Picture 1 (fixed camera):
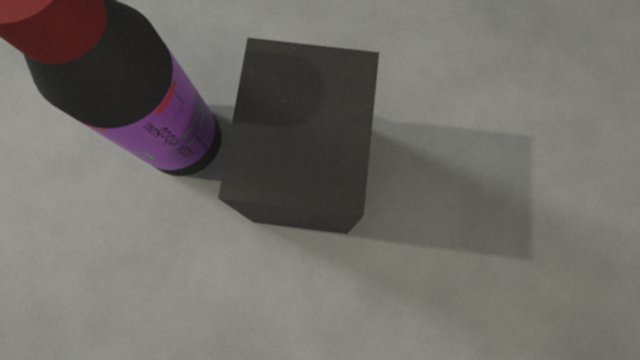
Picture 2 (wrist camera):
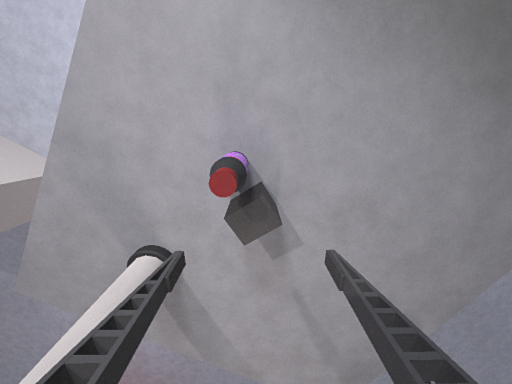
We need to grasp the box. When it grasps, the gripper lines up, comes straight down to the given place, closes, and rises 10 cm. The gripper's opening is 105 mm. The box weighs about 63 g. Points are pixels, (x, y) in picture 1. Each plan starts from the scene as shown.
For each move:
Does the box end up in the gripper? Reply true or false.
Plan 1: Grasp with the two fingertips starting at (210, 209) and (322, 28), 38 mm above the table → false
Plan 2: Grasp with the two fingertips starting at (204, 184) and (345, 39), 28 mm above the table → false
